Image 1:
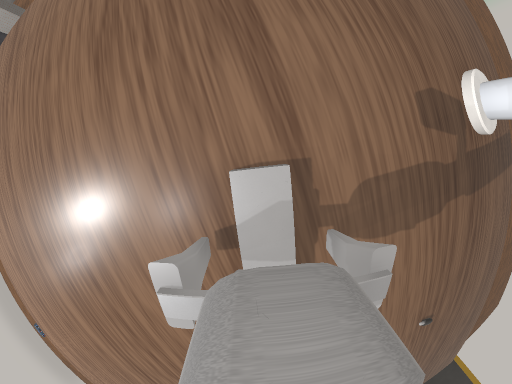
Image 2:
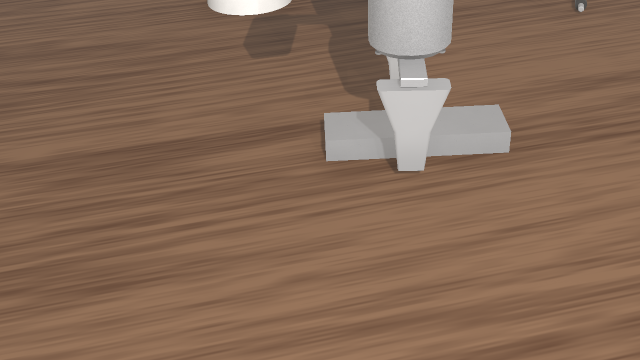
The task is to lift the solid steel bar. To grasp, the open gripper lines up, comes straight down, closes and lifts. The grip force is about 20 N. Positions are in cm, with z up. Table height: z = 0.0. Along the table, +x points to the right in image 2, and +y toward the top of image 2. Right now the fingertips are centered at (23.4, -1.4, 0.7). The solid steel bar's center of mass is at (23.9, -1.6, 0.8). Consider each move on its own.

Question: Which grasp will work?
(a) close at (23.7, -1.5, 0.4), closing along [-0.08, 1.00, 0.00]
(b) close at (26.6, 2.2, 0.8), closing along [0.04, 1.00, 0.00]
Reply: (a)

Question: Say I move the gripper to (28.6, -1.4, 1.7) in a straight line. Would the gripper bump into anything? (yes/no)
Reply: no

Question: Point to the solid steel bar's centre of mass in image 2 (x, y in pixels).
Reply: (414, 132)

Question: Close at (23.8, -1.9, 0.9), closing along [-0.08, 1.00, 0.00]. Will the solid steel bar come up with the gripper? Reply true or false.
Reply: true

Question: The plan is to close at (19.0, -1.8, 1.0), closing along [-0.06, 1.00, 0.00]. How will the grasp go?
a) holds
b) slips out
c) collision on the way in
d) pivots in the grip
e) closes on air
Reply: d

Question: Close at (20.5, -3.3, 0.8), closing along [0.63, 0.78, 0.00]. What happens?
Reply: A finger hits the solid steel bar on the way in.

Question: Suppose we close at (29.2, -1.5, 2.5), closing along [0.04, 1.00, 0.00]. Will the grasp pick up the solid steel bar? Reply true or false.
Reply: false

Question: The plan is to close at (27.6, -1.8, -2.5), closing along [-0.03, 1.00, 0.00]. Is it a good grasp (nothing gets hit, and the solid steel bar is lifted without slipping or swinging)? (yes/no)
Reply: no

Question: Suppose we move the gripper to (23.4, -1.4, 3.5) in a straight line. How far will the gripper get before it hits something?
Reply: All the way

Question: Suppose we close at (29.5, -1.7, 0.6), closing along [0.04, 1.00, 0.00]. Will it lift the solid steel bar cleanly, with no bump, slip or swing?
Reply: No
